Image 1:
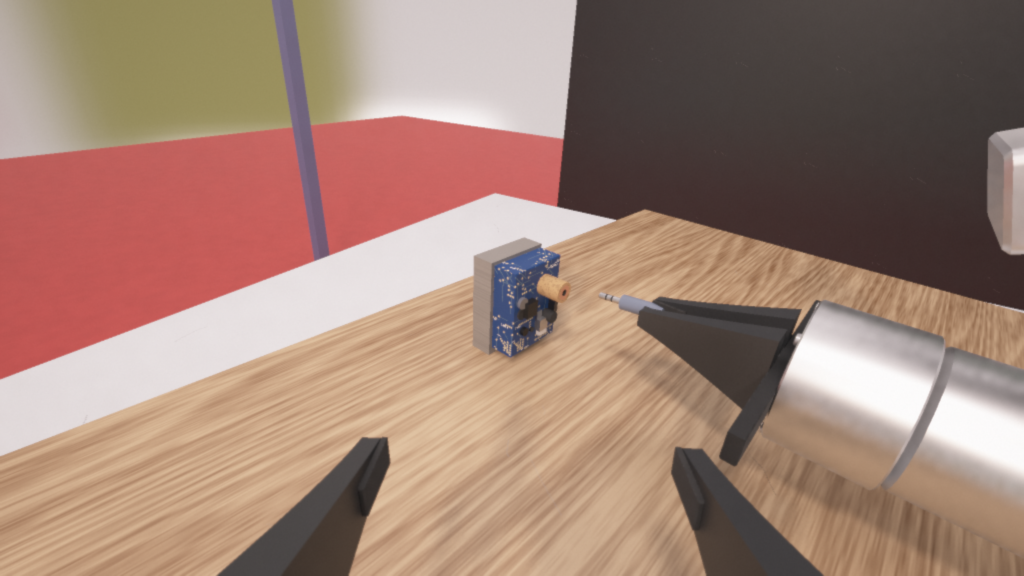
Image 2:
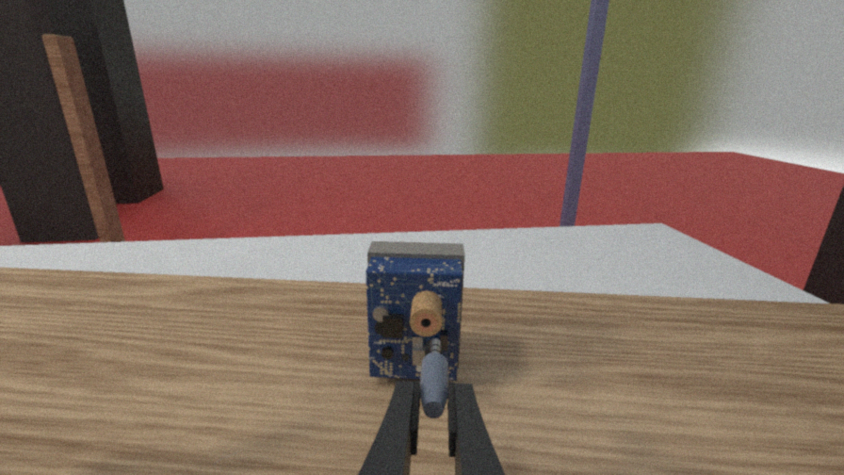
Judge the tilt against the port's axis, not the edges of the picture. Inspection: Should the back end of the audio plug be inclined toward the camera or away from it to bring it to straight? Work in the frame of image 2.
The back end should be inclined 6° away from the camera.
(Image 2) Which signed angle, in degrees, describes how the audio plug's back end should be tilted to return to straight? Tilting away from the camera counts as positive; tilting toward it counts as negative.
+6°
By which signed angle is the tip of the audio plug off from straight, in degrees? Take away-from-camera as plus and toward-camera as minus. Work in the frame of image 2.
+6°
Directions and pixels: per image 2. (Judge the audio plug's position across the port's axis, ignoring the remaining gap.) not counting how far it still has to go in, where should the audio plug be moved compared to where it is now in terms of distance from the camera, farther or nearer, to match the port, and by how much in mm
farther, 5.3 mm
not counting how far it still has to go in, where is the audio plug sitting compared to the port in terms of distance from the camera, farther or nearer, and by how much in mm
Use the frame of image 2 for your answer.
nearer, 5.3 mm
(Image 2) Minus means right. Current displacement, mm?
-3.9 mm
